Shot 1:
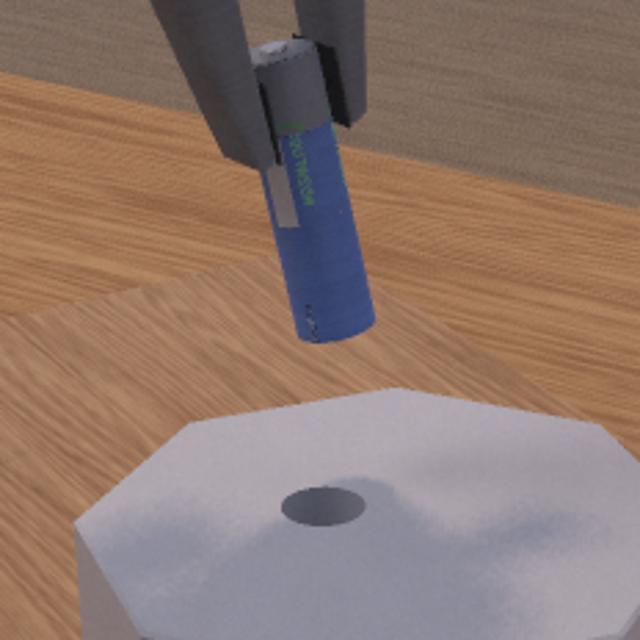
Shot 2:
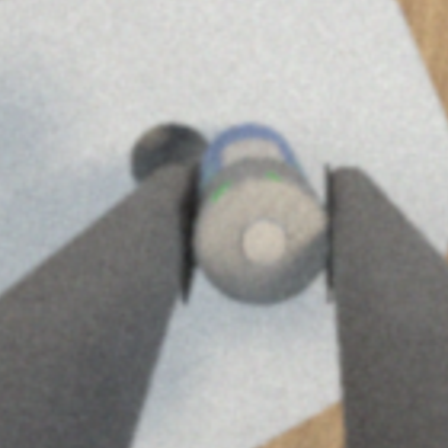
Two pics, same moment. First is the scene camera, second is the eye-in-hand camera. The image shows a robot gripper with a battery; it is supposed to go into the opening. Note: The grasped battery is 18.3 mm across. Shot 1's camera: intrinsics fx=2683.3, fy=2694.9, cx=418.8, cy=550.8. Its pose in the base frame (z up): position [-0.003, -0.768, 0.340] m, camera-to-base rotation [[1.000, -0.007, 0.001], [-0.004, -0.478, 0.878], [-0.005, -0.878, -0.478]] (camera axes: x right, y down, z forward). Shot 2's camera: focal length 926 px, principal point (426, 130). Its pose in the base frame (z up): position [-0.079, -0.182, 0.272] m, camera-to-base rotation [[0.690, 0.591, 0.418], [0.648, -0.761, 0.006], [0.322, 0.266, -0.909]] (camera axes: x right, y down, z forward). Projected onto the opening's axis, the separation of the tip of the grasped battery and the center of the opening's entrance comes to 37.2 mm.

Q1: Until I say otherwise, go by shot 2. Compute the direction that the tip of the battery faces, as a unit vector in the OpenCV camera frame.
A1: [-0.21, -0.11, 0.97]
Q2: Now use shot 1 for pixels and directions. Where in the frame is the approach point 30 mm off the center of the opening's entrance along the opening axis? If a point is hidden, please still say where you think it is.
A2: (320, 386)
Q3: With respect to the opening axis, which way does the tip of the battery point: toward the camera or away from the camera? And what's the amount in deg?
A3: Toward, 3°
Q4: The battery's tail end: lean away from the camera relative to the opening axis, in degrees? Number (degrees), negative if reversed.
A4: 3
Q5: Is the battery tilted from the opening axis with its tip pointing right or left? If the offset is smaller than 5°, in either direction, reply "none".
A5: Right
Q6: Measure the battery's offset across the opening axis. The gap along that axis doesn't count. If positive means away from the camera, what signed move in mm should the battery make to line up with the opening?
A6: -15.6 mm
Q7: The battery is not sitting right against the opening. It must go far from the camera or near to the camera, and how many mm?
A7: Near to the camera, by 15.6 mm.
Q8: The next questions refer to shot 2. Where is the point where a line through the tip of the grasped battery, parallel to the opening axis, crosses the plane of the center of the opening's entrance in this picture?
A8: (226, 119)
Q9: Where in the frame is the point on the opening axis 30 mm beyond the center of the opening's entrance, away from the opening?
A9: (182, 204)
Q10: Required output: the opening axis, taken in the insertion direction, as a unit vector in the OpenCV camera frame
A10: [-0.32, -0.27, 0.91]
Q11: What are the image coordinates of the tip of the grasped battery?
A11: (249, 166)
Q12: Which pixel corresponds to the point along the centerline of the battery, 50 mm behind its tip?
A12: (259, 217)
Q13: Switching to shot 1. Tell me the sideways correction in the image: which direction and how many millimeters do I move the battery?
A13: Left, 4.0 mm
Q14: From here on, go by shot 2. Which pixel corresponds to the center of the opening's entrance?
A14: (171, 161)
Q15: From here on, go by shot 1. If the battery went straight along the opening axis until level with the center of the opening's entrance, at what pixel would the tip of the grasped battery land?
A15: (340, 474)
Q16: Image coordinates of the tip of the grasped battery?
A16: (336, 328)
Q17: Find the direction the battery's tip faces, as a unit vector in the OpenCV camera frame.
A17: [0.20, 0.88, 0.43]
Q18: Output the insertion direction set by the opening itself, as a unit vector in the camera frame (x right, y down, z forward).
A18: [0.01, 0.88, 0.48]
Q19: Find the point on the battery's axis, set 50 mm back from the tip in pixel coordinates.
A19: (289, 117)
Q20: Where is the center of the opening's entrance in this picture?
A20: (323, 506)
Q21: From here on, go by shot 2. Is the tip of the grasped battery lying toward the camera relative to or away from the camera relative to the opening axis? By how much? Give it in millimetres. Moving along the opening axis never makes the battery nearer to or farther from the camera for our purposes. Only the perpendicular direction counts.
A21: Toward, 5.5 mm
